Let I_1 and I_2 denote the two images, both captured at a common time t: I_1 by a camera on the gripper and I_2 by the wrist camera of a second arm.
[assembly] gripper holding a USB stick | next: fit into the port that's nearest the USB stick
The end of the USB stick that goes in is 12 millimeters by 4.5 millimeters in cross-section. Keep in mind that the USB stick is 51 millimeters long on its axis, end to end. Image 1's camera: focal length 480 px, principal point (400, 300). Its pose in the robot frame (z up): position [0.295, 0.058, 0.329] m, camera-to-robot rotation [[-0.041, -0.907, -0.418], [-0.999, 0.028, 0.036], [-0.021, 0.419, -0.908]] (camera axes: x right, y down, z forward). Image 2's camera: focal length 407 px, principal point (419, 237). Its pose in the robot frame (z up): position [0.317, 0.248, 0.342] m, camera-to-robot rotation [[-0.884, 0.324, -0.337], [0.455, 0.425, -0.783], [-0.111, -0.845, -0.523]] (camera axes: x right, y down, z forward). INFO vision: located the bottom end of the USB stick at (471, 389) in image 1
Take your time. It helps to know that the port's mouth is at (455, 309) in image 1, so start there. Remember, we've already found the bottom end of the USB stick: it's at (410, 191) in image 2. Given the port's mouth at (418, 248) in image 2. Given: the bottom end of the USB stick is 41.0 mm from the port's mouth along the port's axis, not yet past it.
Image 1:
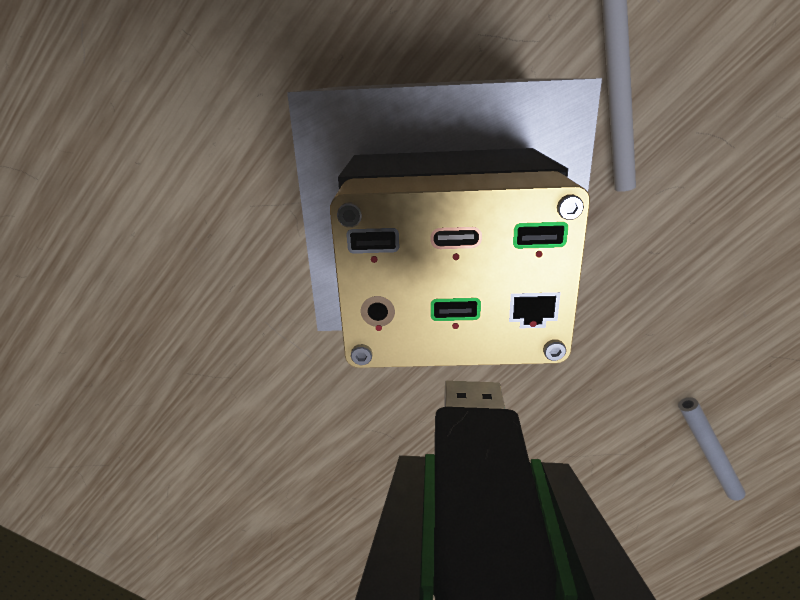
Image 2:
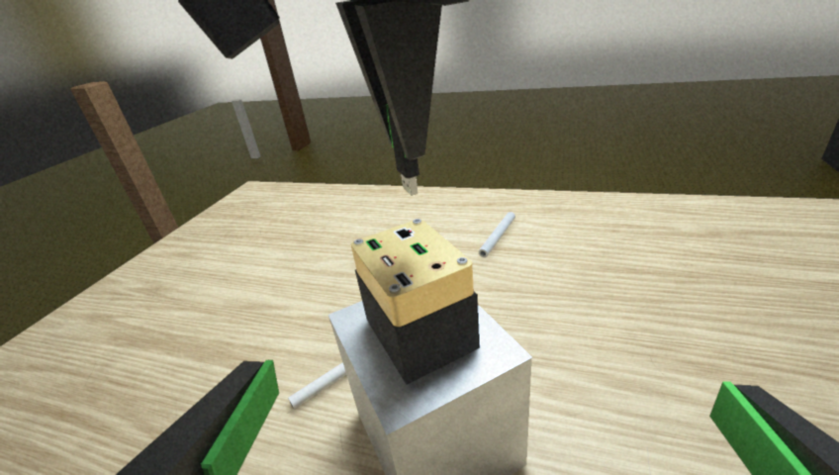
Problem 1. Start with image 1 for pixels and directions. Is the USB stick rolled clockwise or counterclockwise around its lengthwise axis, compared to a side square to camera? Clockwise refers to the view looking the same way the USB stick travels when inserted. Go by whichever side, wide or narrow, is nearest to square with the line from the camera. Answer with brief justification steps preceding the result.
Across its tip, its midline runs from (444, 388) to (499, 390)
Square to the camera, that would run from (444, 391) to (499, 387)
So it's rolled about 8° clockwise
=> clockwise
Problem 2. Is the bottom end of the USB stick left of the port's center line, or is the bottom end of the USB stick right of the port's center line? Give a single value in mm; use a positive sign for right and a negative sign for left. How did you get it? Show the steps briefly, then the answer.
Tip at (471, 389), port at (455, 309)
Gap along the axis ≈ 41.0 mm
Pushed straight in, it lands at (456, 308)
Its miss has a component of 0.7 px right
Scale that way ≈ 3.38 px/mm
Offset = 0.7 / 3.38 = 0.2 mm
=> 0.2
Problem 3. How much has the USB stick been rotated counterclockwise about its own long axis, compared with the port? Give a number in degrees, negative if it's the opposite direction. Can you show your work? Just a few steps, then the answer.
Across its tip, its midline runs from (444, 388) to (499, 390)
Matched to the port, that would run from (444, 389) to (499, 389)
So it's rolled about 2° clockwise
=> -2
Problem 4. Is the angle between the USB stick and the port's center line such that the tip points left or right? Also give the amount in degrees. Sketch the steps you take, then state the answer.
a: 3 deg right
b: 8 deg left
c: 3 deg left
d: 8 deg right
Tip at (471, 389)
30 mm back along its center line: (483, 494)
If it were straight, that would be at (492, 497)
The difference has a component of 8.7 px left
At about 6.15 px/mm, that's 8.7 / 6.15 = 1.4 mm
Its back end leans asin(1.4 / 30) = 3° that way, so its tip points right
=> a
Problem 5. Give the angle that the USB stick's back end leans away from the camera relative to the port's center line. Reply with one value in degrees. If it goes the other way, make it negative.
-2
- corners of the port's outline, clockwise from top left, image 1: (434, 302), (477, 300), (476, 316), (434, 317)
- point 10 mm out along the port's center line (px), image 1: (458, 325)
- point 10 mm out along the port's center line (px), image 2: (417, 235)
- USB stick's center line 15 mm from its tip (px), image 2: (407, 167)
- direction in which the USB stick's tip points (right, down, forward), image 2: [0.11, 0.81, 0.57]
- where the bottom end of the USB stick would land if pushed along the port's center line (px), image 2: (418, 248)
